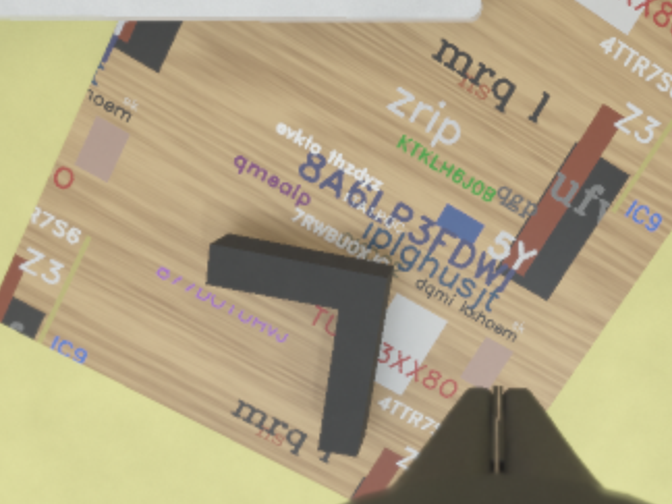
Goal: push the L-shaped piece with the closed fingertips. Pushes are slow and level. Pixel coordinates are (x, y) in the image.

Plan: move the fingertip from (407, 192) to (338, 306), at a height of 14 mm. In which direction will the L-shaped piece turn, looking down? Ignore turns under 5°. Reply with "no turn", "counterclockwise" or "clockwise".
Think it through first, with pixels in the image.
In the image, it goes mostly down.
The center of mass is at (327, 324).
The push's line passes through the center of mass.
Pushing down, through the center of mass, slides it with almost no turn.
Answer: no turn
